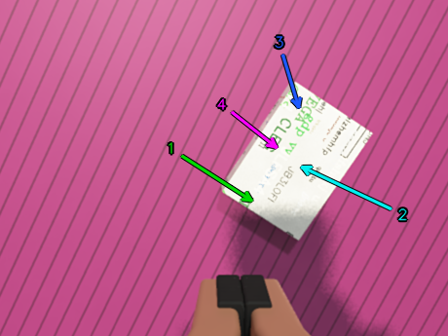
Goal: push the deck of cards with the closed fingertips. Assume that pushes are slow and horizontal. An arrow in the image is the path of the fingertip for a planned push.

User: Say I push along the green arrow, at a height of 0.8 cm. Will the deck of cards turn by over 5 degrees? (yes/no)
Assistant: yes
